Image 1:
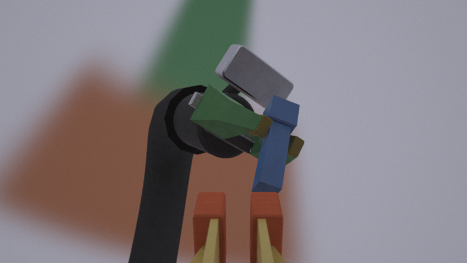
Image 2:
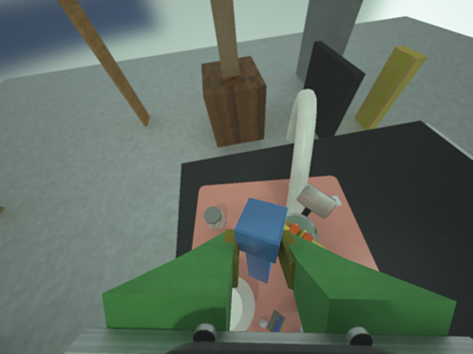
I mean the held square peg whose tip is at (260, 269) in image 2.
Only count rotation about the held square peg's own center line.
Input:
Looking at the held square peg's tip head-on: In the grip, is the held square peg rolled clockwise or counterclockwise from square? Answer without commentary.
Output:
counterclockwise
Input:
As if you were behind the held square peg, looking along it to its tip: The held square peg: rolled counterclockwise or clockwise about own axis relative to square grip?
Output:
clockwise
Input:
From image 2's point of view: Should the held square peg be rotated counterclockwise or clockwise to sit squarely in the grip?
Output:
counterclockwise
